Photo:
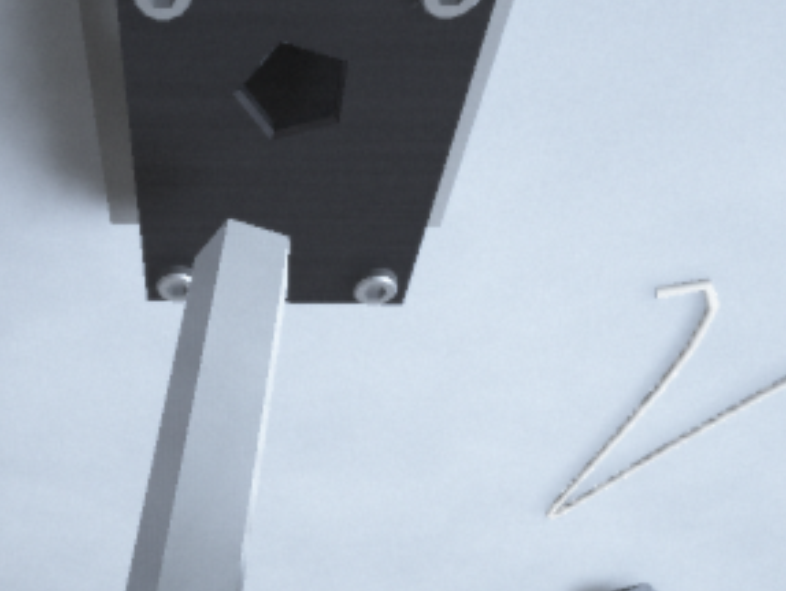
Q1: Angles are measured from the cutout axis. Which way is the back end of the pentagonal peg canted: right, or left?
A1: It's canted left.
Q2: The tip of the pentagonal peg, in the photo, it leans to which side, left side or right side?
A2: right
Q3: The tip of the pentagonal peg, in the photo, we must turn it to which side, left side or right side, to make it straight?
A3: left
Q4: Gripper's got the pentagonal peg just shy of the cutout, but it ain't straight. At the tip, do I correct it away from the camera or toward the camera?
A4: Toward
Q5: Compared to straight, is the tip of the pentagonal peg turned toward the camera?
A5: No
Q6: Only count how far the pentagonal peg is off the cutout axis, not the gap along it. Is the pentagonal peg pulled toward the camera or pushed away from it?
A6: pushed
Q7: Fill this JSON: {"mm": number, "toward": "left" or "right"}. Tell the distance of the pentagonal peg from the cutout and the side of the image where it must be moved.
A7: {"mm": 5.5, "toward": "right"}
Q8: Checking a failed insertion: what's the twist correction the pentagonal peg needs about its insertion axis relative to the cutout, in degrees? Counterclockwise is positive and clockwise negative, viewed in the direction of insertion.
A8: -4°
